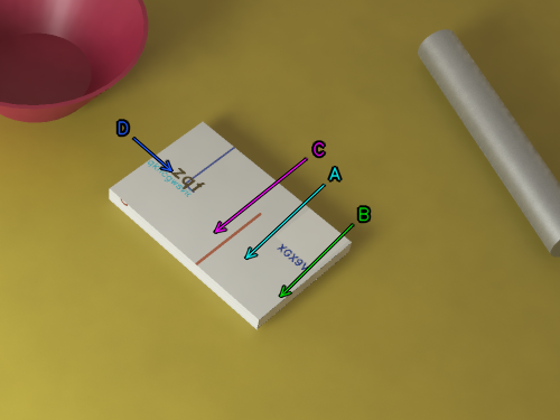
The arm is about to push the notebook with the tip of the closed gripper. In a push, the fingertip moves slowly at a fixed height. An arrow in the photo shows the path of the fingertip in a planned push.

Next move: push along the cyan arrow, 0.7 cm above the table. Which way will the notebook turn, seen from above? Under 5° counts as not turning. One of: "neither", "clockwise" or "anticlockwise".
clockwise
